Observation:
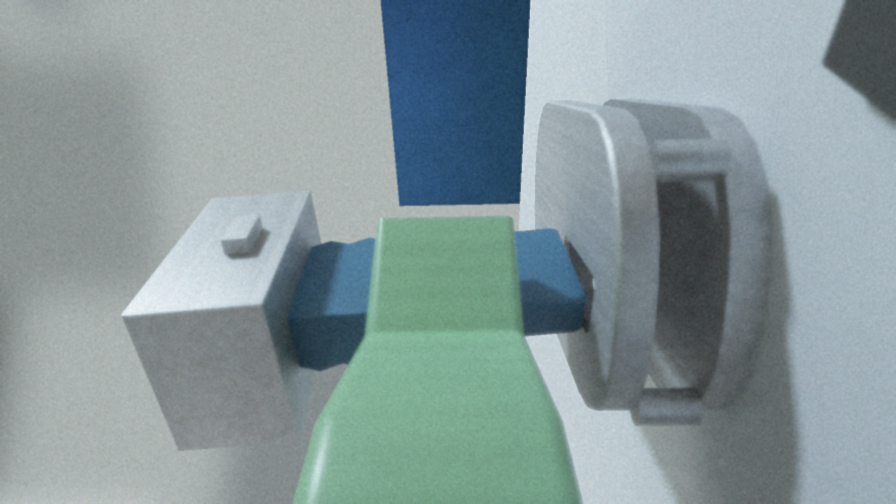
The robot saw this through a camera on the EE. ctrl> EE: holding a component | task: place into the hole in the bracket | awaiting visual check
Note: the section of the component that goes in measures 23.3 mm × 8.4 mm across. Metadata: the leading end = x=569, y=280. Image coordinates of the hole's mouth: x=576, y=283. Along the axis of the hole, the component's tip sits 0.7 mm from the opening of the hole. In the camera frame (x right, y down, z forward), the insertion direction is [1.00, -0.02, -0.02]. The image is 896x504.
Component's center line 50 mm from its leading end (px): x=267, y=305
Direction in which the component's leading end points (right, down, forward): [1.00, -0.09, -0.01]
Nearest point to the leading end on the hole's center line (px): x=571, y=283
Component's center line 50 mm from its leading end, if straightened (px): x=267, y=284
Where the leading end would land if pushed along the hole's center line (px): x=573, y=280
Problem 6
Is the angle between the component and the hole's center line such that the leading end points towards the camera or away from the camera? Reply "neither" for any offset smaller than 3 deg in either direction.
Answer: neither
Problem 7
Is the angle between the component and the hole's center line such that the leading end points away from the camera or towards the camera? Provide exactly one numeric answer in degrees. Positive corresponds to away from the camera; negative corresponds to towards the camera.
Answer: 1
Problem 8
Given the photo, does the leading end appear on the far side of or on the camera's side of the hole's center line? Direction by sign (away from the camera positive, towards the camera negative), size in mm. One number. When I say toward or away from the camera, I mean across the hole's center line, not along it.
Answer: 2.2
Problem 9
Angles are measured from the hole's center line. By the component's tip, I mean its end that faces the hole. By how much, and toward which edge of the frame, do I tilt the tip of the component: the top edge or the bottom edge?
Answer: 4° toward the bottom edge
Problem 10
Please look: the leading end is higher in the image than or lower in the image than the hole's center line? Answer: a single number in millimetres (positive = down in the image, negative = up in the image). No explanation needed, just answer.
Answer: -0.5
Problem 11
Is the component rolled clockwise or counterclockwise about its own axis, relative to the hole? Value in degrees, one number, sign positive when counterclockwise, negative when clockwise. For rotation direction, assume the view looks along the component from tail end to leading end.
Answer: -13
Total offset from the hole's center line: 2.2 mm
